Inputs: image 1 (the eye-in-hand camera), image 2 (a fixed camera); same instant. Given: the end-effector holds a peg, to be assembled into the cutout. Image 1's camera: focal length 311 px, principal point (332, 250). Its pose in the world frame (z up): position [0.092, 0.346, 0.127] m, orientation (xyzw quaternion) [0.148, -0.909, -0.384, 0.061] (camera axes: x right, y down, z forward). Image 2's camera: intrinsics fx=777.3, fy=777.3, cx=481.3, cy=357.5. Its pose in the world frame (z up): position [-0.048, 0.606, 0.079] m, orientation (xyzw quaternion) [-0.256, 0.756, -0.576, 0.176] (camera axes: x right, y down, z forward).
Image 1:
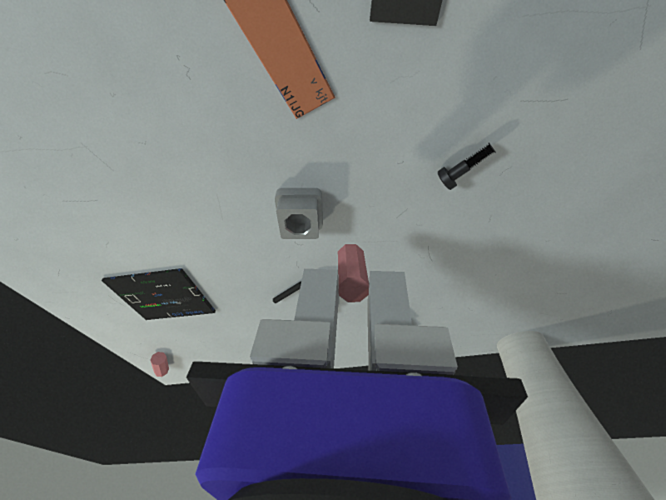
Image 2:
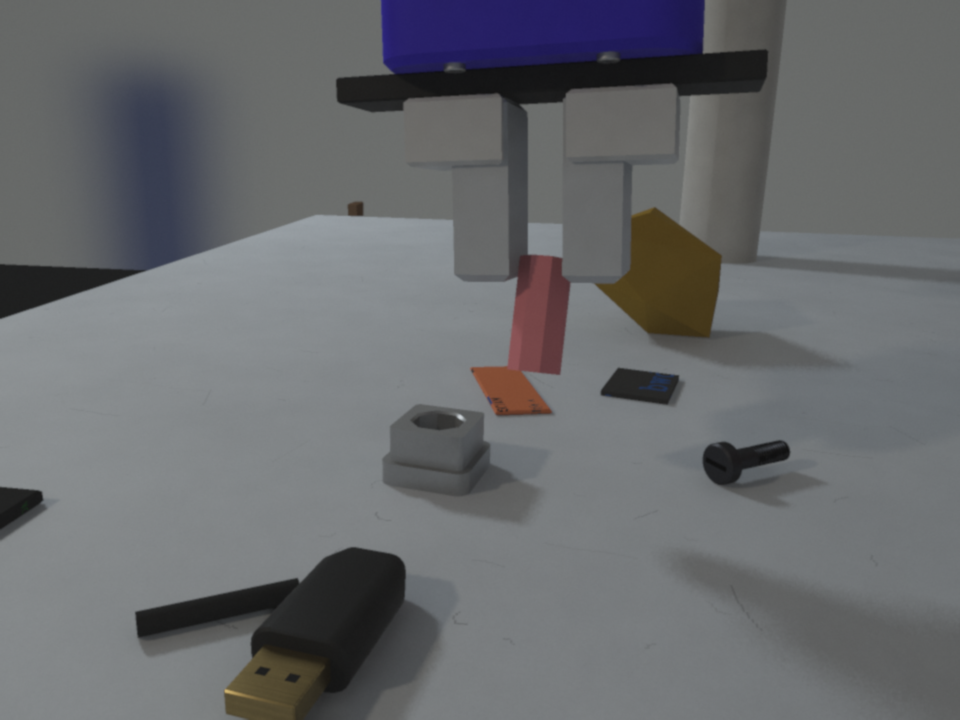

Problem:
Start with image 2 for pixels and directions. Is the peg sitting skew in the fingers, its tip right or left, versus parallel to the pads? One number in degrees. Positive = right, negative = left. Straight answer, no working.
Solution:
-4
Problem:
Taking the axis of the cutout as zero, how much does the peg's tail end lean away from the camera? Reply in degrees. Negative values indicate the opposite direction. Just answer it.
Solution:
+16
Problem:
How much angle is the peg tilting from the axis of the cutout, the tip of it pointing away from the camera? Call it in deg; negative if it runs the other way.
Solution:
-16
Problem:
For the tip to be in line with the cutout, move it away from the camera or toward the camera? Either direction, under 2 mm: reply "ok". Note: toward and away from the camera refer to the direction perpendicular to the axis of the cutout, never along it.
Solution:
Away
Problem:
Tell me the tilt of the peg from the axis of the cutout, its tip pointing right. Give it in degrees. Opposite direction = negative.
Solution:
-5
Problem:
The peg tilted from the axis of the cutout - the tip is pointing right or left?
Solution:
Left
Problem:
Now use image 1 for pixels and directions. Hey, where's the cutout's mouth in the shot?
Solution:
(298, 224)
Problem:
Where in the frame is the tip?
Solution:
(350, 255)
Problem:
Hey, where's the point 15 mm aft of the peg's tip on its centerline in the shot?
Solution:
(352, 272)
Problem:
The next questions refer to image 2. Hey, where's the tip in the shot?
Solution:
(533, 372)
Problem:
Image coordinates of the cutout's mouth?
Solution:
(438, 419)
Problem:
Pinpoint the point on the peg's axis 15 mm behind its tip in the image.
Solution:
(540, 312)
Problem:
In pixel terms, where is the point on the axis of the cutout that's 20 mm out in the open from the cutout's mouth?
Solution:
(439, 348)
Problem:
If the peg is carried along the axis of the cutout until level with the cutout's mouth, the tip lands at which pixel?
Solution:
(530, 439)
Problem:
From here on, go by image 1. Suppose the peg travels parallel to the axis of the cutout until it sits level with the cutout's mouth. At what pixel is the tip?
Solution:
(349, 230)
